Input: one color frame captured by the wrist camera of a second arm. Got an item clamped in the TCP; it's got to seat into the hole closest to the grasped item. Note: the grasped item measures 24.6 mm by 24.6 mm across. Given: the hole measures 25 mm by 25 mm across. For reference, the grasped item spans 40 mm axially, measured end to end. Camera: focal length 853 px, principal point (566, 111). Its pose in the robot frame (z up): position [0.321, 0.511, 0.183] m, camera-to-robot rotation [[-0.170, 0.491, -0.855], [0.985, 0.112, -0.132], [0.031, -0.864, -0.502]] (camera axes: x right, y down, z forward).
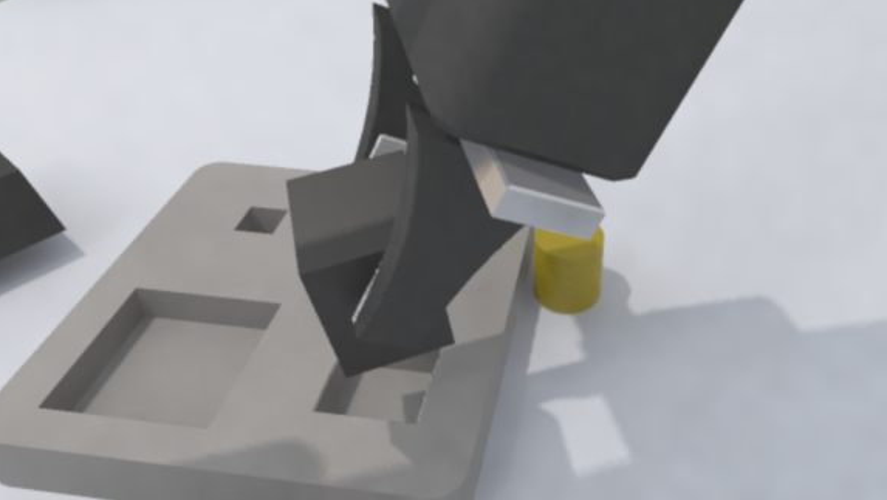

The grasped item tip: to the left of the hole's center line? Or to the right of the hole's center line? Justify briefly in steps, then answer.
Tip at (391, 315), hole at (380, 376)
Gap along the axis ≈ 25.5 mm
Pushed straight in, it lands at (399, 392)
Its miss has a component of 16.7 px to the right
Scale that way ≈ 4.14 px/mm
Offset = 16.7 / 4.14 = 4.0 mm
=> Right
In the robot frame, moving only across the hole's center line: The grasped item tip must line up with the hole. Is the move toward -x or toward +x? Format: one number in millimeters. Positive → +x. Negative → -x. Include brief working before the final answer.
Move to the right ≈ -4.0 mm, along [-0.41, 0.91, 0.00]
Move away from the viewer ≈ 6.0 mm, along [-0.91, -0.41, 0.00]
x: -4.0 × -0.41 + 6.0 × -0.91 = -3.8 mm
=> -3.8
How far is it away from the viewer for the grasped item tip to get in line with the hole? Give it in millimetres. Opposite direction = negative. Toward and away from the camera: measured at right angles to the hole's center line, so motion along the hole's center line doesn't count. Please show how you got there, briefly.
Tip at (391, 315), hole at (380, 376)
Gap along the axis ≈ 25.5 mm
Pushed straight in, it lands at (399, 392)
Its miss has a component of 18.5 px toward the viewer
Scale that way ≈ 3.07 px/mm
Offset = 18.5 / 3.07 = 6.0 mm
=> 6.0
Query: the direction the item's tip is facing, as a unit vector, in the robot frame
[-0.26, 0.03, -0.96]
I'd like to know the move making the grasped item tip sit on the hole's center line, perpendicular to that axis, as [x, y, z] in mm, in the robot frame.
[-3.8, -6.2, 0.0]
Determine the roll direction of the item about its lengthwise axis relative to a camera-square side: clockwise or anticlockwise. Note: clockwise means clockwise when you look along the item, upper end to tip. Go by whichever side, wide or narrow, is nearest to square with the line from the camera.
Clockwise
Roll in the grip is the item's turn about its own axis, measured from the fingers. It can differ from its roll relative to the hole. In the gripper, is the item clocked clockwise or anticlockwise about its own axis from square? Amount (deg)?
Clockwise, 1 deg
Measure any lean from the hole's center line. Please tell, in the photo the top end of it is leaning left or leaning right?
left
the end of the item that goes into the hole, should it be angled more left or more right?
left
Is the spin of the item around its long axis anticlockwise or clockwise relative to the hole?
Anticlockwise
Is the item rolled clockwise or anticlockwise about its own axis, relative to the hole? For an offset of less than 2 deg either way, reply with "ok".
Anticlockwise
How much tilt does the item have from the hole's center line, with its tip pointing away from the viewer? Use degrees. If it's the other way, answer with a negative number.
13
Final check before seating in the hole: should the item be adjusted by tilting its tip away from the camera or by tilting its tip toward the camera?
It should be adjusted by tilting its tip 13° toward the camera.
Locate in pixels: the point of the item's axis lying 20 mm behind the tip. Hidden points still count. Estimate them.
(374, 265)
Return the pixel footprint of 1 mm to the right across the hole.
4.1
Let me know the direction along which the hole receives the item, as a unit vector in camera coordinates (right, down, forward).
[-0.03, 0.86, 0.50]
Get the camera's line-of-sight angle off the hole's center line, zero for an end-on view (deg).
43 deg
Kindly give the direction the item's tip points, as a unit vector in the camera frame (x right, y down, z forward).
[0.04, 0.71, 0.71]
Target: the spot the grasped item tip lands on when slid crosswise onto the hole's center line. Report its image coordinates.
(372, 300)
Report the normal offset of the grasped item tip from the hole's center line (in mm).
7.3 mm
